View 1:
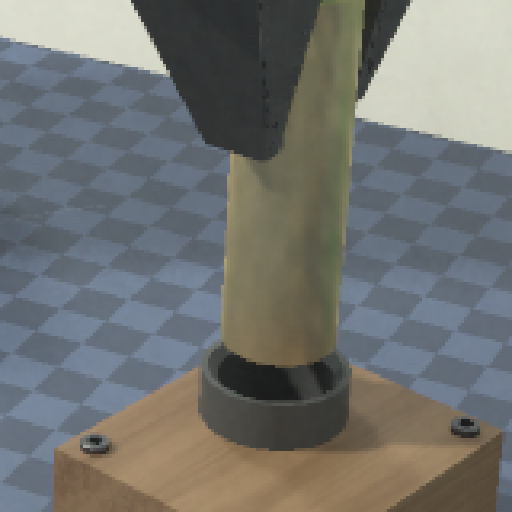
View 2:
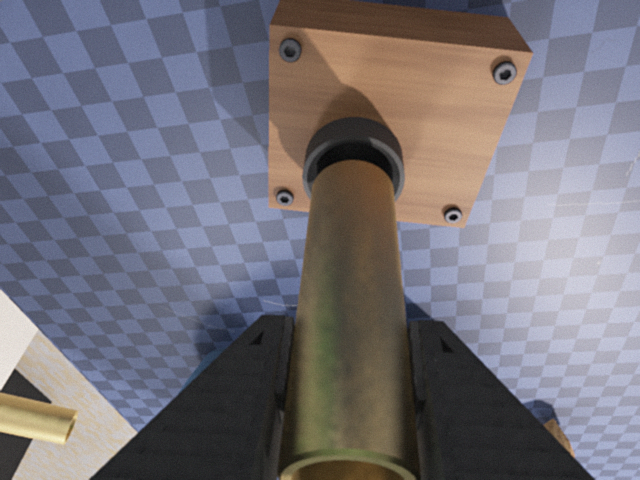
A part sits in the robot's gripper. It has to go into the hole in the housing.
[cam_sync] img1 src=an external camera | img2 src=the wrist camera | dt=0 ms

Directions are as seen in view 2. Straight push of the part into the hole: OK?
Yes. It's lined up and straight, so push it straight in.
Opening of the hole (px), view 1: (276, 367)
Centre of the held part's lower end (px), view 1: (278, 336)
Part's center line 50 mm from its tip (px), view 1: (294, 104)
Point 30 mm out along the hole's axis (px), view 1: (284, 231)
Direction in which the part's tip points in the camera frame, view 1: [-0.01, 0.89, 0.45]
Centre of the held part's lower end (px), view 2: (352, 195)
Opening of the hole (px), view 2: (353, 180)
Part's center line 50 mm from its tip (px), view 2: (350, 348)
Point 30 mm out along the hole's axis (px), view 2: (351, 253)
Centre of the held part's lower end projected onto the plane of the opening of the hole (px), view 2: (352, 180)
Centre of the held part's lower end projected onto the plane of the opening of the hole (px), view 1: (276, 366)
